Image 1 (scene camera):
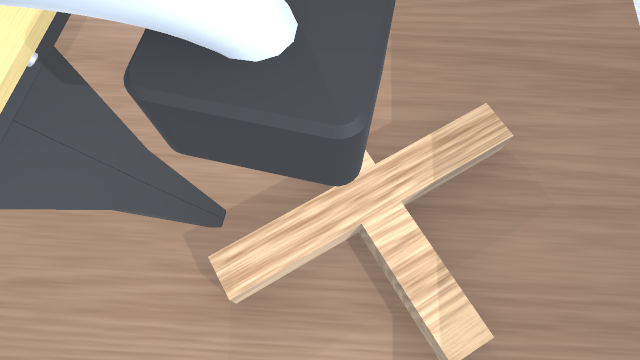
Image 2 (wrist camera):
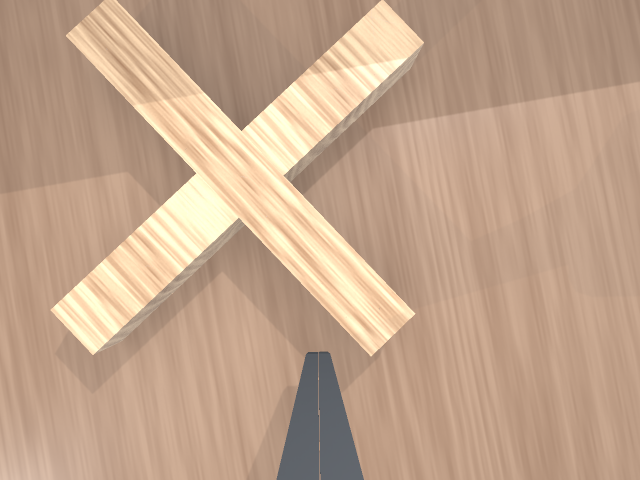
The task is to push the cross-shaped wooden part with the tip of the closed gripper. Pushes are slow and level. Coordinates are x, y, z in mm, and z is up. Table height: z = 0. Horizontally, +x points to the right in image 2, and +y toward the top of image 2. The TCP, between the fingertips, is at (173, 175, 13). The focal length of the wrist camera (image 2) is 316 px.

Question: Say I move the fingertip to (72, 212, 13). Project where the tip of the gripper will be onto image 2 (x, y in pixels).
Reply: (53, 260)

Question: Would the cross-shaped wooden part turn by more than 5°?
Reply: Yes

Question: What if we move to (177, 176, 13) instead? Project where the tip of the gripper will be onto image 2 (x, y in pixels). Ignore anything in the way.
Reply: (330, 354)
